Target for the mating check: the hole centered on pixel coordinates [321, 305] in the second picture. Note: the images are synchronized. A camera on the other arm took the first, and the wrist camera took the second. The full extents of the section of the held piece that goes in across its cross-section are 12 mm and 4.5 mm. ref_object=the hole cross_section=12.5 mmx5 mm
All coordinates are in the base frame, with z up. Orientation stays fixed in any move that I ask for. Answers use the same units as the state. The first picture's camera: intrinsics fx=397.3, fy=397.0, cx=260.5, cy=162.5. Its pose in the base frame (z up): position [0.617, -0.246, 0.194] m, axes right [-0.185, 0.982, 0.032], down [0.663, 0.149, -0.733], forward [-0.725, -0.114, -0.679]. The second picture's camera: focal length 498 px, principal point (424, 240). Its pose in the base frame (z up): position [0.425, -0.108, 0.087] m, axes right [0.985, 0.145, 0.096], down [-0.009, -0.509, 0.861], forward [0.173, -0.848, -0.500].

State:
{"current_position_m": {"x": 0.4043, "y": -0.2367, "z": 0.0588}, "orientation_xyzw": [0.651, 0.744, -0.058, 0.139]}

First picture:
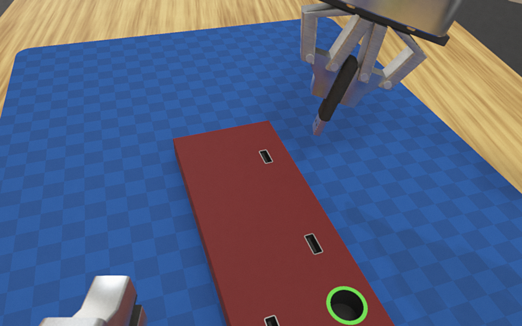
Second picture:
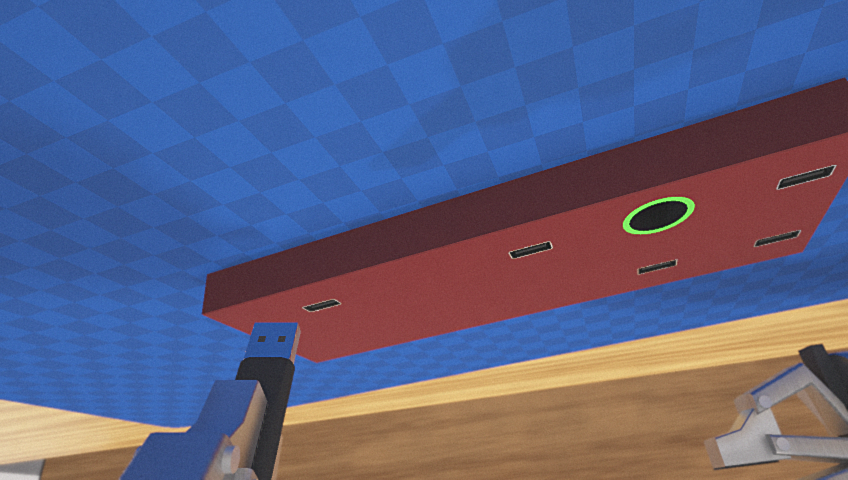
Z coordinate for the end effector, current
0.0588 m
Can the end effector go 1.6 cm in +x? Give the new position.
{"x": 0.4203, "y": -0.2367, "z": 0.0588}
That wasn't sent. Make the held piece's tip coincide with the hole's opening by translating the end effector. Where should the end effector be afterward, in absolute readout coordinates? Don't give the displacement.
{"x": 0.4152, "y": -0.2671, "z": 0.0398}
